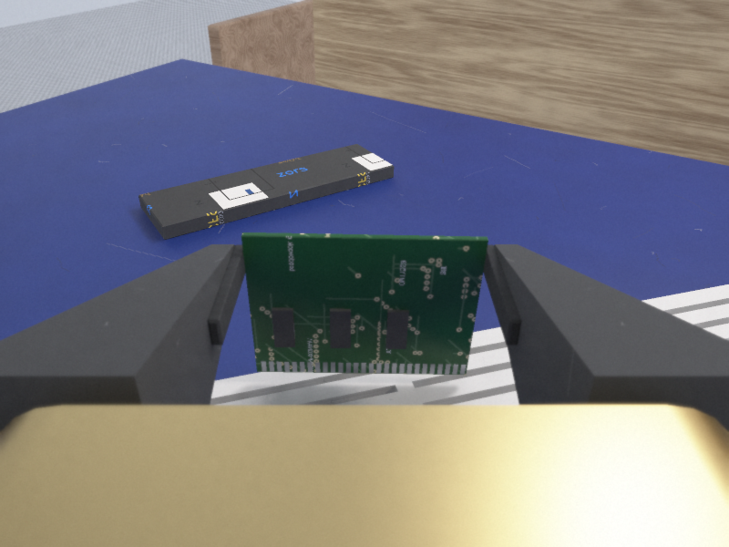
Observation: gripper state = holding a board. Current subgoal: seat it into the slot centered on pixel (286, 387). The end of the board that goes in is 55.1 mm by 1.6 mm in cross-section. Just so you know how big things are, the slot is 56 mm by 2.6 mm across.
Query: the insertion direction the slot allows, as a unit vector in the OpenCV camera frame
[-0.01, 0.83, 0.56]
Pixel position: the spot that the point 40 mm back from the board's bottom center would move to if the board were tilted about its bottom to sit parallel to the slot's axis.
[362, 241]
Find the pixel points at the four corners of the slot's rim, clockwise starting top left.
[176, 405], [385, 364], [388, 370], [177, 412]
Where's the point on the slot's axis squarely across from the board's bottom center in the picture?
[285, 377]
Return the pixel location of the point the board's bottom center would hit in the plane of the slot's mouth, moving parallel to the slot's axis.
[361, 381]
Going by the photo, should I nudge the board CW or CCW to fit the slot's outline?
Nudge it 16° CCW.
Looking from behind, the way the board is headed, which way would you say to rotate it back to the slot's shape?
Counterclockwise.
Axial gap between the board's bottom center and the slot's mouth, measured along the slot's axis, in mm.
4 mm
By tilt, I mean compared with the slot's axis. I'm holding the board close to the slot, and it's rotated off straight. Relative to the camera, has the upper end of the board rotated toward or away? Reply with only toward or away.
toward
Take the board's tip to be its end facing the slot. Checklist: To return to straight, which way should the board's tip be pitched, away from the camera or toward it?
The tip should be pitched 2° toward the camera.
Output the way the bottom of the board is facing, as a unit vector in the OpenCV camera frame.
[-0.02, 0.81, 0.59]
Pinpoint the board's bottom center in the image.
[361, 371]
